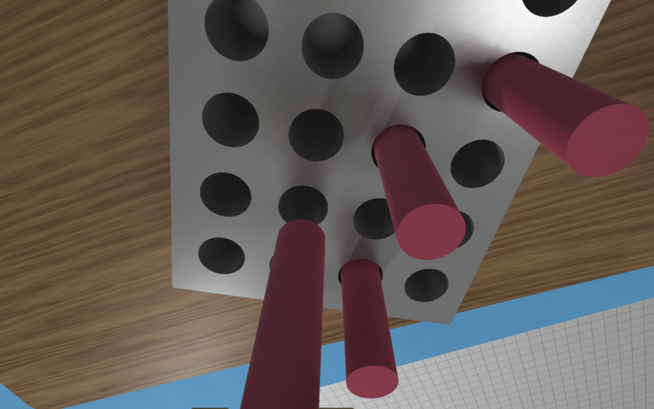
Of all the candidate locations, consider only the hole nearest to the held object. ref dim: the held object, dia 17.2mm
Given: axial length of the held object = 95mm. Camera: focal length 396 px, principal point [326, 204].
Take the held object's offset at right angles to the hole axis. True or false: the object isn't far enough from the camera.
False
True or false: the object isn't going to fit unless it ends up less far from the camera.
True
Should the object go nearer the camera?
Yes
